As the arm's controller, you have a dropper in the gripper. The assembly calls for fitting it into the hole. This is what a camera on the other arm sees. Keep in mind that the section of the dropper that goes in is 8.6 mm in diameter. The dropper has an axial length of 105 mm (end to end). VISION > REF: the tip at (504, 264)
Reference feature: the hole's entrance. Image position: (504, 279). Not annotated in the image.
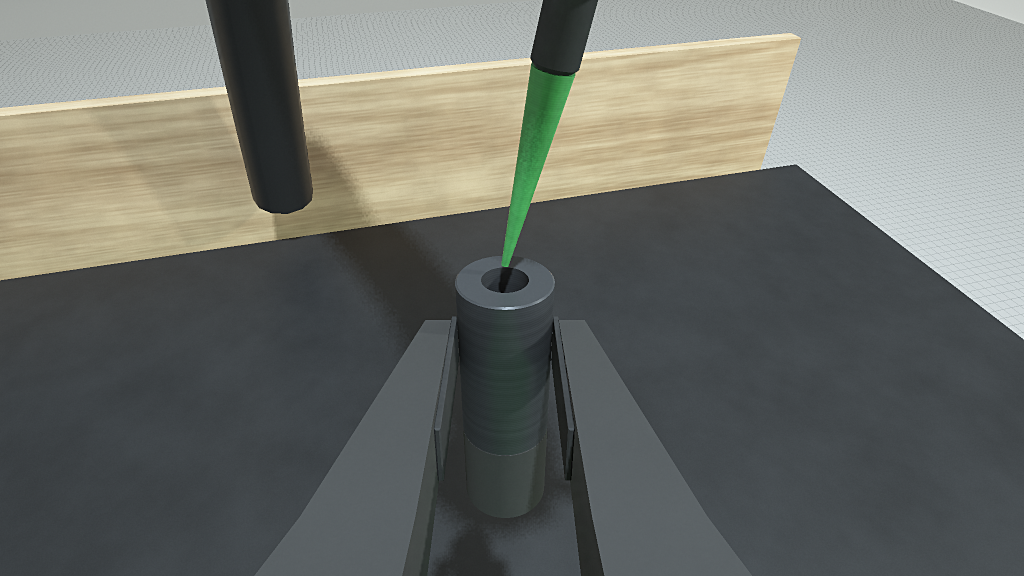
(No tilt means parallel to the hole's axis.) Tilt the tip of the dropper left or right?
Right
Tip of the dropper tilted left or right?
Left
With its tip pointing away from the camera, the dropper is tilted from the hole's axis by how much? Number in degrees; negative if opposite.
2
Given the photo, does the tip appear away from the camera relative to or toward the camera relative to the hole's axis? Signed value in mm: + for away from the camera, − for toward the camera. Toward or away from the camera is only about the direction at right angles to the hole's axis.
2.2
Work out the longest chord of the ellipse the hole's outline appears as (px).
48 px
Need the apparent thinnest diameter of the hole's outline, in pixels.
25 px
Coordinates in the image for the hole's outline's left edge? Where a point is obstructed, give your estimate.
(481, 279)
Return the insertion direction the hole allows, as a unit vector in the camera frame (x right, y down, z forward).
[0.00, 0.83, 0.55]
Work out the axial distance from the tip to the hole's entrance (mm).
2.7 mm
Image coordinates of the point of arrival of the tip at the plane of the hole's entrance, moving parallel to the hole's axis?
(504, 274)
